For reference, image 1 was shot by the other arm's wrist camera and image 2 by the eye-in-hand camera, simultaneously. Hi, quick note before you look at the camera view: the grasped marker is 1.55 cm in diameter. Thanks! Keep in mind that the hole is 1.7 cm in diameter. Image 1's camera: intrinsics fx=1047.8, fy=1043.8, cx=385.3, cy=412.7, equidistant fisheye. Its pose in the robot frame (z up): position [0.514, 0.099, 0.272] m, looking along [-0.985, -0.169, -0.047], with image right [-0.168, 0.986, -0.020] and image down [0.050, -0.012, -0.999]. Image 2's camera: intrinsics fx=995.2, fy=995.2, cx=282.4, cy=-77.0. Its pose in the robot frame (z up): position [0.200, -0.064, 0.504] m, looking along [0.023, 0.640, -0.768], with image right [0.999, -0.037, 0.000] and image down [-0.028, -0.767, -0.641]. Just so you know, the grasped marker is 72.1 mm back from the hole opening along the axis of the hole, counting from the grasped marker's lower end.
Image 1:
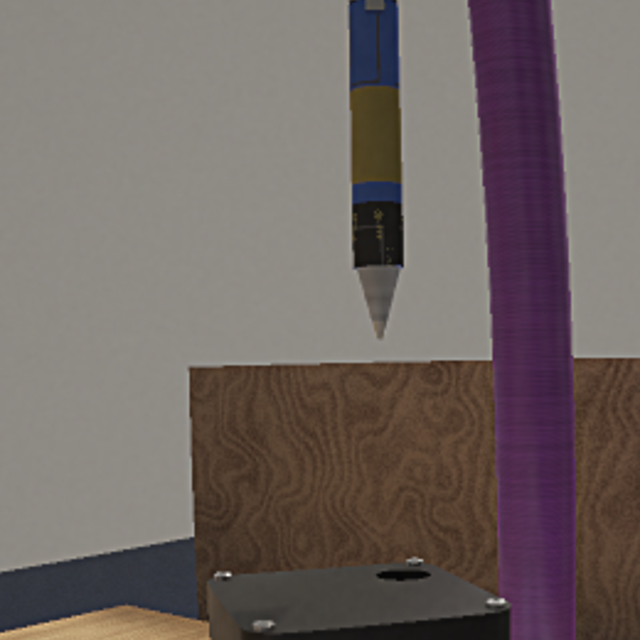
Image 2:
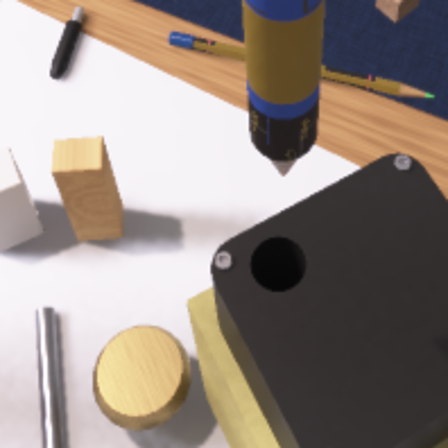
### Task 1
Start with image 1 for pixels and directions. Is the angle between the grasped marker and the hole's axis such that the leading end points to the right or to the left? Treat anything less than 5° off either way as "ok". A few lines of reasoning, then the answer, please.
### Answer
Leading end at (380, 339)
50 mm back along its center line: (376, 176)
If it were straight, that would be at (376, 176)
The difference has a component of 0.0 px to the right
At about 3.3 px/mm, that's 0.0 / 3.3 = 0.0 mm
Its top leans asin(0.0 / 50) = 0° that way
So: ok

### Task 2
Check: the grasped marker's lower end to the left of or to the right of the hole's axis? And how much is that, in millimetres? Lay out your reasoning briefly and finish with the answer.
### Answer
Leading end at (380, 339), hole at (403, 574)
Gap along the axis ≈ 72.1 mm
Pushed straight in, it lands at (384, 575)
Its miss has a component of 18.2 px to the left
Scale that way ≈ 3.27 px/mm
Offset = 18.2 / 3.27 = 5.6 mm
So: left, 5.6 mm
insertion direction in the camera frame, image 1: [0.02, 1.00, 0.05]
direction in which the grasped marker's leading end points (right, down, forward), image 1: [0.02, 1.00, 0.05]
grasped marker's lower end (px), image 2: (283, 173)
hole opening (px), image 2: (278, 263)
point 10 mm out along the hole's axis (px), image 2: (278, 251)
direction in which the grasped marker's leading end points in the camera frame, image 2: [0.00, 0.64, 0.77]
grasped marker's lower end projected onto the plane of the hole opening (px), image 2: (283, 281)

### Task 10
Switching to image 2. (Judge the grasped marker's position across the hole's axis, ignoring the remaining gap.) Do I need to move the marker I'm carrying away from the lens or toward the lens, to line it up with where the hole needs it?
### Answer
I need to move it away from the lens.

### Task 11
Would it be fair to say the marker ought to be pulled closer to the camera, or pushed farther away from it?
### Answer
pushed
